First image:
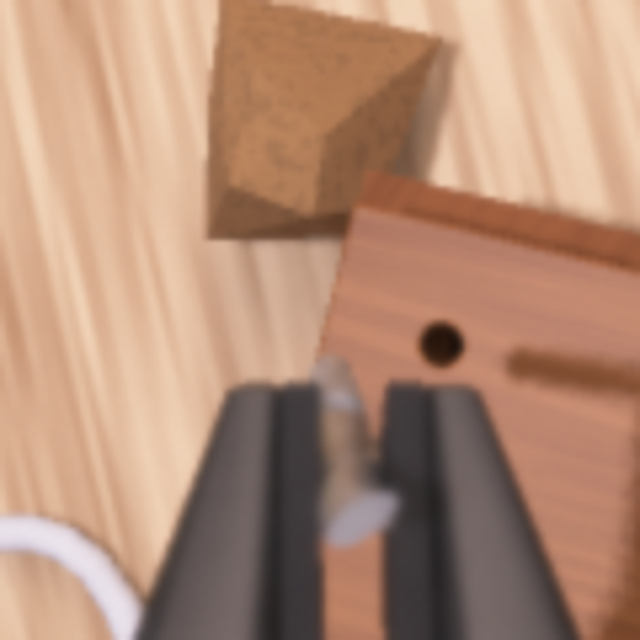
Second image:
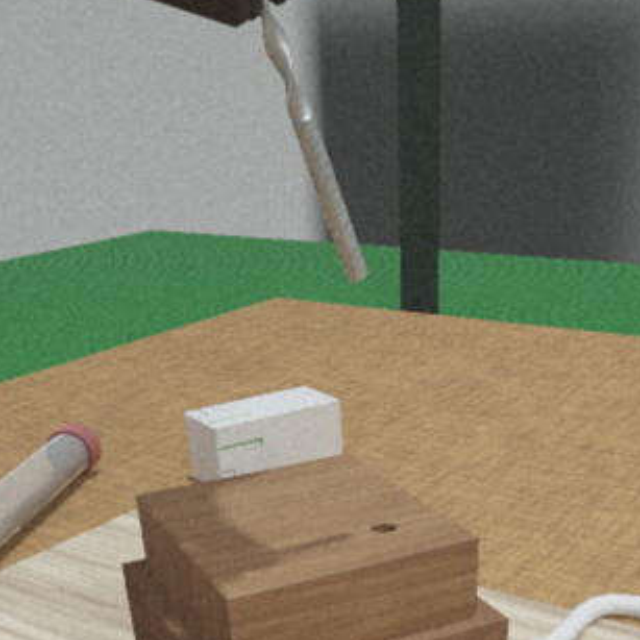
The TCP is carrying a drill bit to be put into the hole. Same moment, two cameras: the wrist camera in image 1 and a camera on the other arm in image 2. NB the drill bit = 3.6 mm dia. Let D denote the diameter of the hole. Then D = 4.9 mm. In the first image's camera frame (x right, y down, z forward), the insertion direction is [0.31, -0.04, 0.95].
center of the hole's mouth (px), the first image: (441, 345)
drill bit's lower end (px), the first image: (331, 377)
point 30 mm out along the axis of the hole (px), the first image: (363, 342)
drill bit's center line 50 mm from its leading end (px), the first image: (355, 490)
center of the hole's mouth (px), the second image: (383, 526)
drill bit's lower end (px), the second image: (358, 277)
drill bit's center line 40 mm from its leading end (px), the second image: (264, 11)
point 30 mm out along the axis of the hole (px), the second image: (379, 369)
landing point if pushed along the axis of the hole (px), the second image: (366, 525)
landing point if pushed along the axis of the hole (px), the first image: (456, 372)

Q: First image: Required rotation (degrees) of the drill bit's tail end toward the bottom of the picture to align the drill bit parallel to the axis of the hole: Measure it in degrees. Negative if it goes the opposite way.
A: -6

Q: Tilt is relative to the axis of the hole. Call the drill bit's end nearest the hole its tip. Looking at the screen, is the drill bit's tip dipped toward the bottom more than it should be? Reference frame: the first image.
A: No

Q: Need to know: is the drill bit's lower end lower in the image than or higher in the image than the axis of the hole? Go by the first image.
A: lower

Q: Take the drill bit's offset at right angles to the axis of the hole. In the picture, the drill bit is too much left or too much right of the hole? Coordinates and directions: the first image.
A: Too much right

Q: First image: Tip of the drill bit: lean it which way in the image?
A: Right

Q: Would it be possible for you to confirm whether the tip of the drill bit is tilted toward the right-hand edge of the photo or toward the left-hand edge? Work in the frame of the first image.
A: It is tilted toward the left-hand edge.

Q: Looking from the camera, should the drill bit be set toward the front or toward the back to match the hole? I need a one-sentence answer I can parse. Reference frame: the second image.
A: It should be set toward the front.

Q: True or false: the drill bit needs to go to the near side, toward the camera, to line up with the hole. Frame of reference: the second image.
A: True

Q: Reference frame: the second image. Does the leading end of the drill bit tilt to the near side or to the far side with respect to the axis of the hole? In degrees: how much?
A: far side, 8°

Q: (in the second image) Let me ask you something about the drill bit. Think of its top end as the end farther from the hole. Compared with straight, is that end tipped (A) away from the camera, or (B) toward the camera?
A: B
